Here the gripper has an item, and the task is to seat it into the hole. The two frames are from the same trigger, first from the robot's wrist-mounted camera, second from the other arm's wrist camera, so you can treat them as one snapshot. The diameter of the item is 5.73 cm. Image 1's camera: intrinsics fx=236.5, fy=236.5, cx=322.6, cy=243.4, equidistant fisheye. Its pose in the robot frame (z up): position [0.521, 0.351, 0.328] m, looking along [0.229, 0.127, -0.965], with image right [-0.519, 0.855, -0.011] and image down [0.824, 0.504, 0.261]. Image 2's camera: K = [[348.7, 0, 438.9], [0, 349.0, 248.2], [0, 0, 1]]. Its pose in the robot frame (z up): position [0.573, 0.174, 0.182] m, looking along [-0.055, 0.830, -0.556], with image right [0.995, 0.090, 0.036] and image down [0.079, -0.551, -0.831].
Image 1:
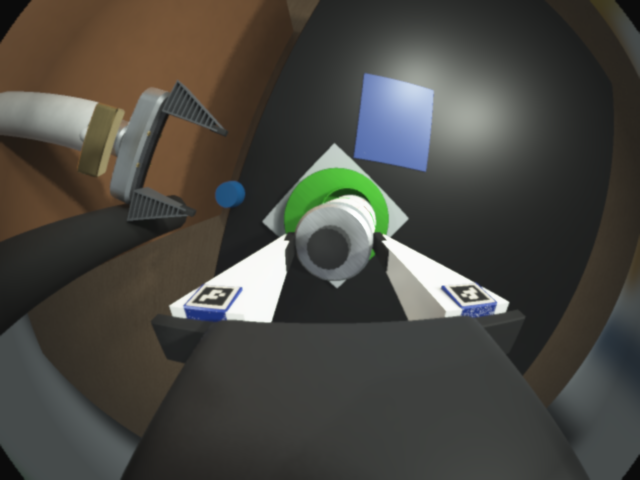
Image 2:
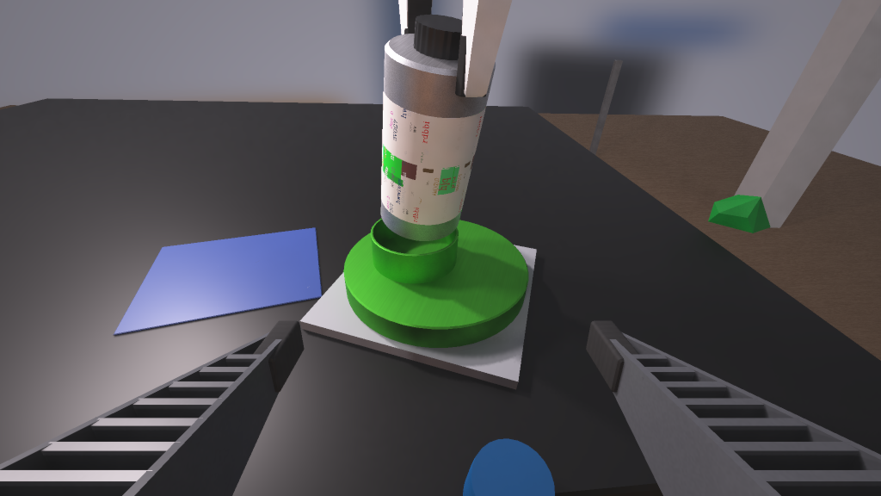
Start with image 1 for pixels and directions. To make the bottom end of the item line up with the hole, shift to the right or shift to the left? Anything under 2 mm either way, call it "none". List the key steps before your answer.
Leading end at (350, 219), hole at (347, 213)
Gap along the axis ≈ 9.5 mm
Pushed straight in, it lands at (349, 218)
Its miss has a component of 2.9 px to the right
Scale that way ≈ 0.84 px/mm
Offset = 2.9 / 0.84 = 3.5 mm
Answer: Left
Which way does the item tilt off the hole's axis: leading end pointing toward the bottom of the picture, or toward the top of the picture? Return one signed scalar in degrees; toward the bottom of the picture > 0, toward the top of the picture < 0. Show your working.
Leading end at (350, 219)
50 mm back along its center line: (344, 228)
If it were straight, that would be at (356, 228)
The difference has a component of 0.1 px toward the bottom of the picture
At about 1.04 px/mm, that's 0.1 / 1.04 = 0.1 mm
Its tail end leans asin(0.1 / 50) = 0° that way
Answer: 0
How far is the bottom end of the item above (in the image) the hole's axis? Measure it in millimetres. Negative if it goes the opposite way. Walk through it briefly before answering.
Leading end at (350, 219), hole at (347, 213)
Gap along the axis ≈ 9.5 mm
Pushed straight in, it lands at (349, 218)
Its miss has a component of 4.8 px toward the bottom of the picture
Scale that way ≈ 0.83 px/mm
Offset = 4.8 / 0.83 = 5.8 mm
Answer: -5.8
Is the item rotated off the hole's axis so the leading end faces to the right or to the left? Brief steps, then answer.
Leading end at (350, 219)
50 mm back along its center line: (344, 228)
If it were straight, that would be at (356, 228)
The difference has a component of 11.9 px to the left
At about 1.05 px/mm, that's 11.9 / 1.05 = 11.3 mm
Its tail end leans asin(11.3 / 50) = 13° that way, so its leading end points to the right
Answer: Right
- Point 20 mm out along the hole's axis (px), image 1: (348, 216)
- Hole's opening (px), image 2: (414, 230)
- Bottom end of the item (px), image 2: (420, 215)
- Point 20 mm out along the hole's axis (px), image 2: (414, 206)
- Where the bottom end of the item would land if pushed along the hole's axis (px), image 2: (420, 226)
